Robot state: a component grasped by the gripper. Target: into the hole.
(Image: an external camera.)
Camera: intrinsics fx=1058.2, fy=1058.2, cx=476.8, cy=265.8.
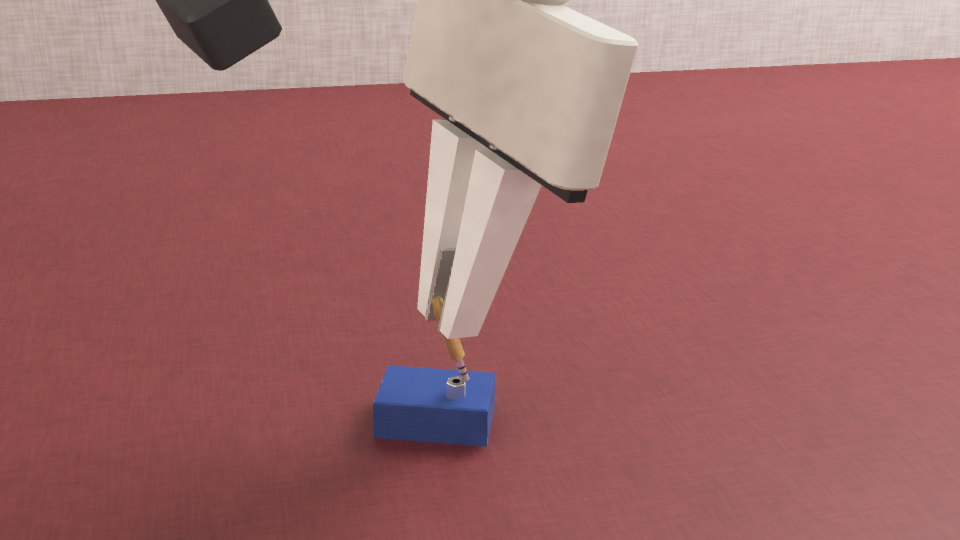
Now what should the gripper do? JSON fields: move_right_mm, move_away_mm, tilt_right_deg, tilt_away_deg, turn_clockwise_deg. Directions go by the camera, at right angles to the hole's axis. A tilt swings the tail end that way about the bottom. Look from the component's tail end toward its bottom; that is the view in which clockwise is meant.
{"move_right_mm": -5.0, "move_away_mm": 0.4, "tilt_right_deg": 18, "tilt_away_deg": 0, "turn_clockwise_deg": 0}
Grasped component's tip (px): (466, 380)
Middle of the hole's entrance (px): (456, 381)
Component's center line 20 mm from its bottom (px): (453, 345)
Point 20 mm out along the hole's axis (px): (456, 344)
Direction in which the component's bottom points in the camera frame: [0.30, 0.87, 0.38]
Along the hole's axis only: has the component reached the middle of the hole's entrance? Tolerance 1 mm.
Yes
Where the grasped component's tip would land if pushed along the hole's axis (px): (466, 381)
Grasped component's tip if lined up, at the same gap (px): (456, 380)
